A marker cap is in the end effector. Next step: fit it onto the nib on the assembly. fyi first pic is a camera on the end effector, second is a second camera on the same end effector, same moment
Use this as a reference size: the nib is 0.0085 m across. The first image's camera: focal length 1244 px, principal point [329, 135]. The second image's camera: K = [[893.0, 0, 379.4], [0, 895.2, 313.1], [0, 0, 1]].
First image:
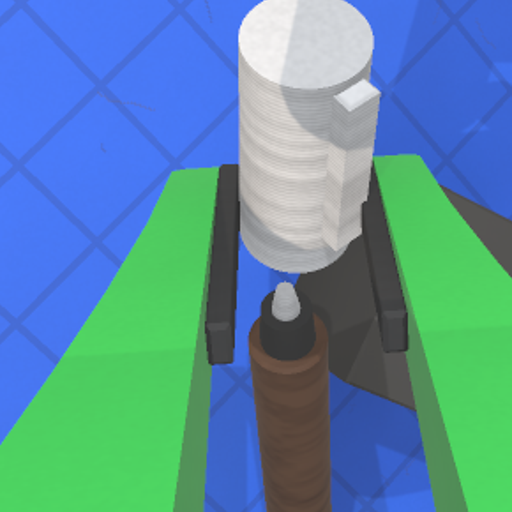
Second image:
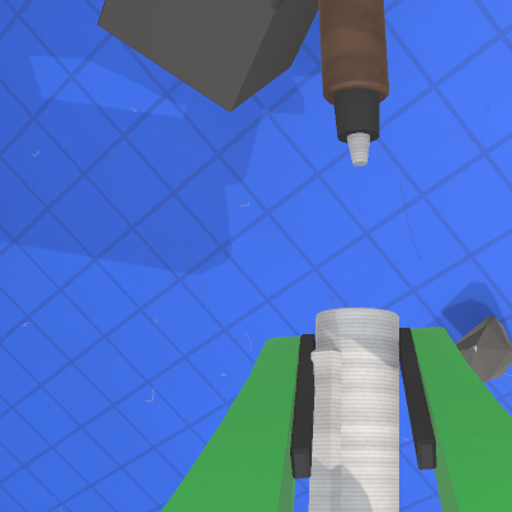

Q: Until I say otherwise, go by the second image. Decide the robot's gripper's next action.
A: Tilt the marker cap's back end 3 deg right and 2 deg farther from the camera, pivoting on its leading end. Shift the marker cap 2 mm right and 11 mm farther from the camera. Then guide it straight on.
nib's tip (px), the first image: [284, 289]
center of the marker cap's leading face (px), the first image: [296, 227]
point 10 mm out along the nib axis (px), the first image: [282, 247]
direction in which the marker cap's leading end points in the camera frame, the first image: [-0.05, 0.63, 0.77]
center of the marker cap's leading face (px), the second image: [357, 315]
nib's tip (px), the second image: [360, 163]
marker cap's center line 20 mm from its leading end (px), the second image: [356, 439]
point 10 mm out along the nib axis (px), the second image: [362, 217]
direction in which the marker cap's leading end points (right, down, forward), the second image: [0.00, -0.98, 0.19]
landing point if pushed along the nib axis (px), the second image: [348, 143]
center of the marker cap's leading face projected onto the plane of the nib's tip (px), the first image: [302, 355]
